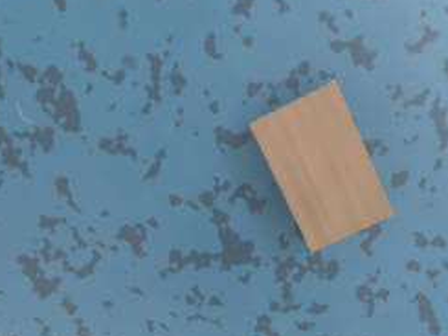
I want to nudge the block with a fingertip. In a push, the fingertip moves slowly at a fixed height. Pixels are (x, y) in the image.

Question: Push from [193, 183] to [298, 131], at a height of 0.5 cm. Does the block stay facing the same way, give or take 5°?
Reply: No.
